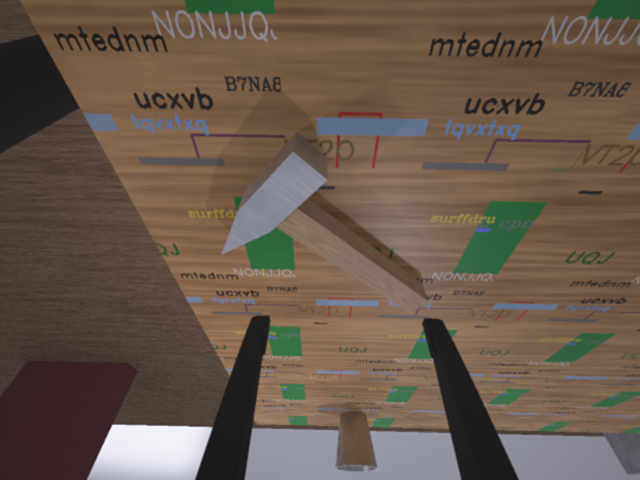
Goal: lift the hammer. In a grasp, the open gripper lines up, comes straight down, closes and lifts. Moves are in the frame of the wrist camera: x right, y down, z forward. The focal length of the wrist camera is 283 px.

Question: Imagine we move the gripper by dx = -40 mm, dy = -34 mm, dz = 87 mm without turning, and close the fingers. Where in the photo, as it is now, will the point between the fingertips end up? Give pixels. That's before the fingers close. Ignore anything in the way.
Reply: [280, 239]

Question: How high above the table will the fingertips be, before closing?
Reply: 11 mm

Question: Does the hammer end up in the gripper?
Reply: No.

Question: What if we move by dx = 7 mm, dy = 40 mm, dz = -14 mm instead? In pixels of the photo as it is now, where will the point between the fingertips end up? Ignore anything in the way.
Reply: [368, 436]

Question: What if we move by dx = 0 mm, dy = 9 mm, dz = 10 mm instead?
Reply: [344, 331]
